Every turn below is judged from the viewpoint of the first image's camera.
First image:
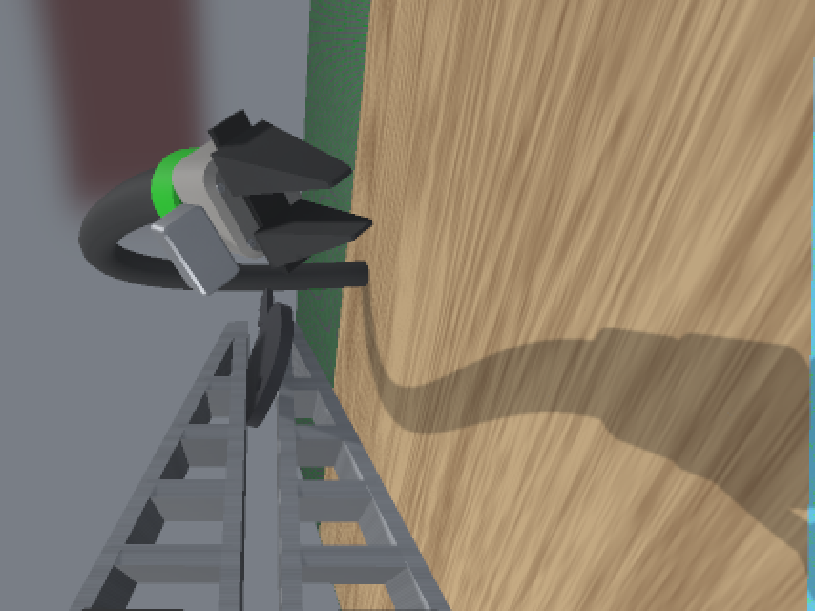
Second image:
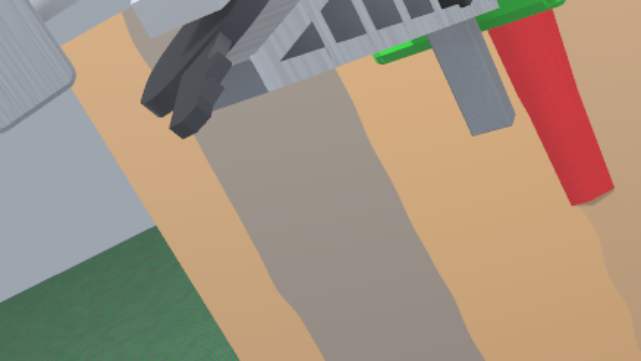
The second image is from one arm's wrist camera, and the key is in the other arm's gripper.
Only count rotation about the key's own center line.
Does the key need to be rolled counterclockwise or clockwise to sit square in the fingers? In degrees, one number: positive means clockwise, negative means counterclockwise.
-20
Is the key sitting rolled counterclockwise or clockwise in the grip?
clockwise
